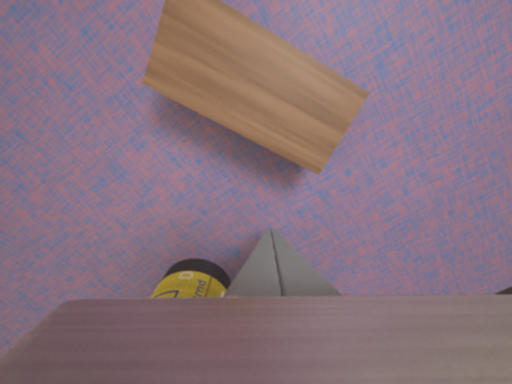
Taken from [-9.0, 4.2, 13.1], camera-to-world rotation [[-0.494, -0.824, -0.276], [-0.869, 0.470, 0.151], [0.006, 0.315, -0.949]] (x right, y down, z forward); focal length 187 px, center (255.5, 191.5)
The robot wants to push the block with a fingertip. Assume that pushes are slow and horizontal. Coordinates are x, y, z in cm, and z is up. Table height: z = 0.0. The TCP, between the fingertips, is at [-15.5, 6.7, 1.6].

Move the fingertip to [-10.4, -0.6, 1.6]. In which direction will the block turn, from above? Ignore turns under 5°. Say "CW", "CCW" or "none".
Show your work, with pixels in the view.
The push goes from [270, 233] to [340, 108].
In the view, it goes mostly up.
The center of mass is at [256, 93].
The push's line passes right of the center of mass.
Pushing up, right of the center of mass, turns it counterclockwise.
Answer: CCW
